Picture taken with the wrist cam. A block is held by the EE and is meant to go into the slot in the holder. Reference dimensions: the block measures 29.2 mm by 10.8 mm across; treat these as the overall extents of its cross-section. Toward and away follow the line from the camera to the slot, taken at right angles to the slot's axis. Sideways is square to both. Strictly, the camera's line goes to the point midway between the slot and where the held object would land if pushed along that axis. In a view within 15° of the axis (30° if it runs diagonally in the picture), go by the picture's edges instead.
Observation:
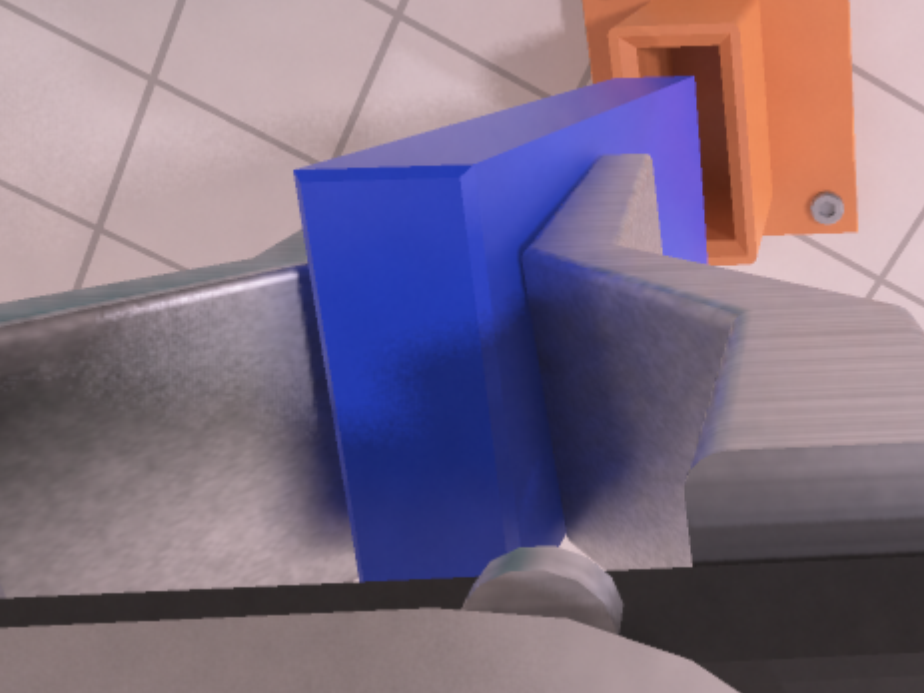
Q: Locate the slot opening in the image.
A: [685, 150]
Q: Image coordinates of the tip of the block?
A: [663, 183]
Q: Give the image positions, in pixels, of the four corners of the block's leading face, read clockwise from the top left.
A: [621, 82], [690, 80], [704, 279], [638, 281]
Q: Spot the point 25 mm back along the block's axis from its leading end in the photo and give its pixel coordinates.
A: [621, 220]
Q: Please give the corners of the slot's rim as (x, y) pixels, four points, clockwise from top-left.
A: [633, 50], [717, 47], [733, 244], [655, 247]
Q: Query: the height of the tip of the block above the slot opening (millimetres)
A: 12.9
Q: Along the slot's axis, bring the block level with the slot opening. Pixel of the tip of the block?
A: [679, 157]
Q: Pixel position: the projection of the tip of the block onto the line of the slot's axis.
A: [670, 176]
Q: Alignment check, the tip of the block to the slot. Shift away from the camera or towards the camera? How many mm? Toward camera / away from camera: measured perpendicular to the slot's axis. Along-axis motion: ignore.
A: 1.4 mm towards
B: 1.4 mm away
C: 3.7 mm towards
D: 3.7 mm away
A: A
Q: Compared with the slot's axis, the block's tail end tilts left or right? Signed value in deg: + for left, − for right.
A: 5
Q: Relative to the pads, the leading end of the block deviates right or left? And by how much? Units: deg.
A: 1 deg right
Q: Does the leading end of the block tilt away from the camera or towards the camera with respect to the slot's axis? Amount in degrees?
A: 6 deg away
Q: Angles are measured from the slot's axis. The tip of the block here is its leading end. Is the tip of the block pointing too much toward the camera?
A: No
